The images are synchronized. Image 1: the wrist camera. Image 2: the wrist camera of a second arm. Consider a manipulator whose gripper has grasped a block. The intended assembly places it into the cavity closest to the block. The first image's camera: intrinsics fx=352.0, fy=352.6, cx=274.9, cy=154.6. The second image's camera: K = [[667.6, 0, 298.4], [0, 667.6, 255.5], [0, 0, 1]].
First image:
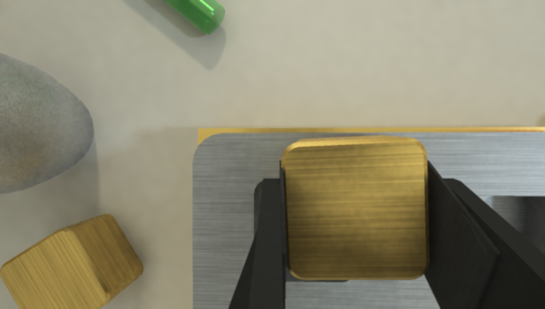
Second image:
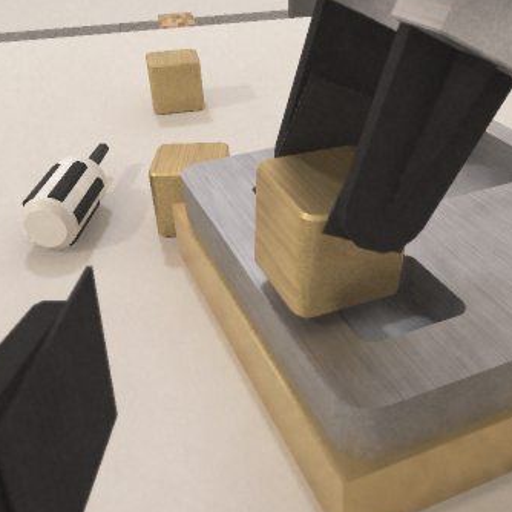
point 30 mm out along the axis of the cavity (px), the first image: (310, 261)
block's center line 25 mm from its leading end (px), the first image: (352, 207)
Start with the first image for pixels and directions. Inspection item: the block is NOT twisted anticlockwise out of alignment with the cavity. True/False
False
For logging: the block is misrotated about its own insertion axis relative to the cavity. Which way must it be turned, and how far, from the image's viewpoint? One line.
clockwise 3 degrees
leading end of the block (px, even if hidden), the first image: (343, 188)
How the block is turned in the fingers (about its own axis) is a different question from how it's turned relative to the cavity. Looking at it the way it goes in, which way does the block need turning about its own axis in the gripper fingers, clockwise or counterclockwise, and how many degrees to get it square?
3° clockwise
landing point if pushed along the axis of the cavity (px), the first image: (342, 187)
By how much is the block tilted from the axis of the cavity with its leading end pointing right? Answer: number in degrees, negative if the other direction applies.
4
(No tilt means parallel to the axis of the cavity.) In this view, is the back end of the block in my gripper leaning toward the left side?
Yes
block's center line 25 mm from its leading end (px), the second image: (332, 193)
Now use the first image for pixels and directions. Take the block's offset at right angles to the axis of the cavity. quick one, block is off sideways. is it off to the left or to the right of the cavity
to the right
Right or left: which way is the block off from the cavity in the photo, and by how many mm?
Right, 11.3 mm
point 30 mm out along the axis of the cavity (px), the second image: (393, 193)
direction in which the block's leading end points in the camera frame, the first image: [0.11, -0.07, 0.99]
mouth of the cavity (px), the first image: (304, 230)
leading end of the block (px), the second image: (324, 274)
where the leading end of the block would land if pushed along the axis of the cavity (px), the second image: (324, 285)
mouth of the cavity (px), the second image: (388, 294)
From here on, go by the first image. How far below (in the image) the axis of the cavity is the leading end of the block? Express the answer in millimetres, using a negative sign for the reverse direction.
-13.3
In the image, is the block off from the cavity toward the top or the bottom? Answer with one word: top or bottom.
top
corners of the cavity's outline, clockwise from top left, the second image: (309, 279), (407, 251), (473, 311), (364, 346)
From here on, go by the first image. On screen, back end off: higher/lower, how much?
Lower, 4°
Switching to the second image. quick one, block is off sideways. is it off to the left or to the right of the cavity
to the left
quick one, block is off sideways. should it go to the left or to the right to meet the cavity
to the right
